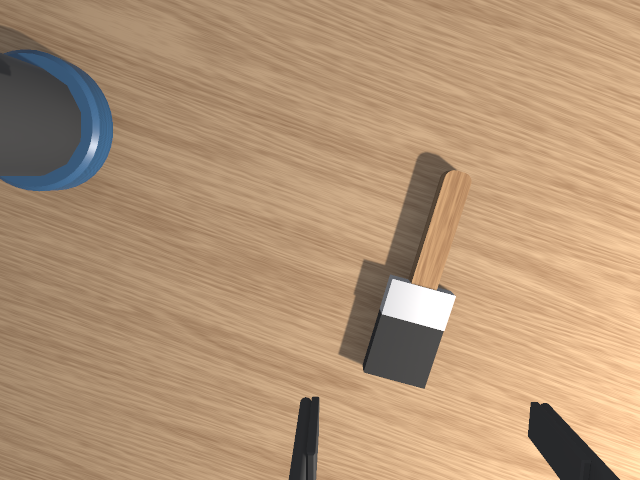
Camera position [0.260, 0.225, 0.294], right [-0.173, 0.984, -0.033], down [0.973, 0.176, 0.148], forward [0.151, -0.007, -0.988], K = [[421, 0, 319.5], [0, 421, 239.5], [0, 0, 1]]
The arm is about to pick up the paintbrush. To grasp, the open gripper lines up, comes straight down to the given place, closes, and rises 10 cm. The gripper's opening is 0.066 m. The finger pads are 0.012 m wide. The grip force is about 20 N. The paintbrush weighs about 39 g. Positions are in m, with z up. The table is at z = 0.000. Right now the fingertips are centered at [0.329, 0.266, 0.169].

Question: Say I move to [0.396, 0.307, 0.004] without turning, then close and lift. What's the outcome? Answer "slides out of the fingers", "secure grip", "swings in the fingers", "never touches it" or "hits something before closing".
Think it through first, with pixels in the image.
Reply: Open fingertips: [366, 381] and [457, 383]
Their height above the table: 0.004 m
Way in: clear.
The fingers overlap it by 0.008 m from their tips.
They meet a corner or a slope.
That's too steep for friction to hold.
Answer: slides out of the fingers

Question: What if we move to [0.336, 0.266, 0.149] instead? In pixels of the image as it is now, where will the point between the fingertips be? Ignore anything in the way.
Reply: [407, 402]

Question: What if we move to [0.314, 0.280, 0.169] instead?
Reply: [478, 379]
